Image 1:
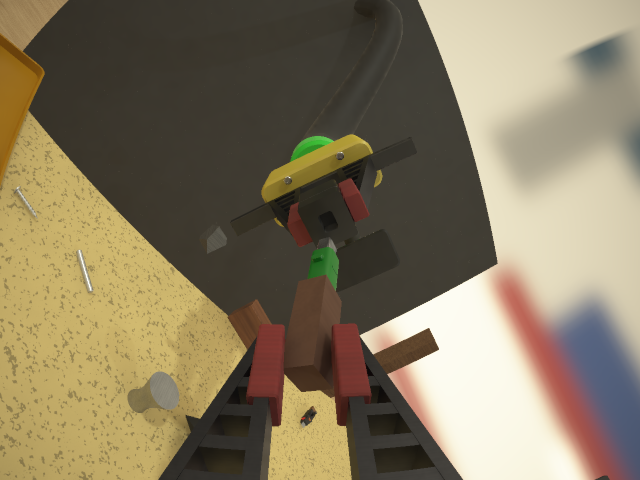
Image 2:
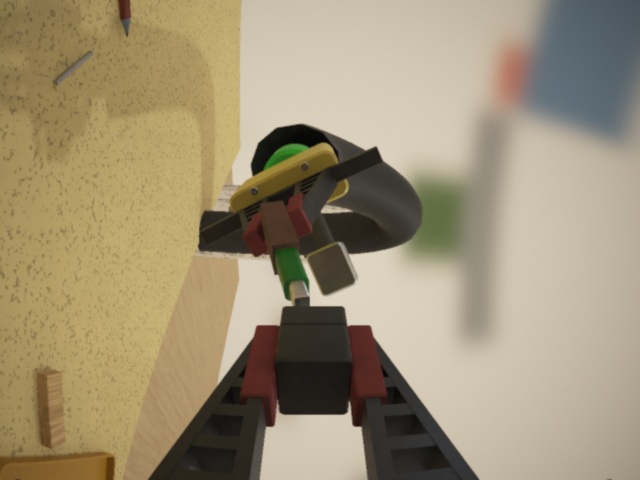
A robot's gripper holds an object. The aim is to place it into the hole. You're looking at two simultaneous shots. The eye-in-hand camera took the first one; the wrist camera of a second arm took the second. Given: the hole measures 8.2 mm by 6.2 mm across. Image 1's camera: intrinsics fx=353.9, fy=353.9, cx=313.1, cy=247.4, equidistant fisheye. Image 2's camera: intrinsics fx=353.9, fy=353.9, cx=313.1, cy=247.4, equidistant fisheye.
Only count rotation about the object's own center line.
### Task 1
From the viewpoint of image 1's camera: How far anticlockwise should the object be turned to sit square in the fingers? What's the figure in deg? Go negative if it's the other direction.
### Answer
-25
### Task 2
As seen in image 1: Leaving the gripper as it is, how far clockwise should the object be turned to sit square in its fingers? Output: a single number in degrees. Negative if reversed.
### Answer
+25
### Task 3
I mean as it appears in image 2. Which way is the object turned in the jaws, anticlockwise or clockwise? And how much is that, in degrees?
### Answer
clockwise, 25 degrees
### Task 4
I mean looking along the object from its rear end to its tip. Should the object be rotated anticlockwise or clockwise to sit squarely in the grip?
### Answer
clockwise
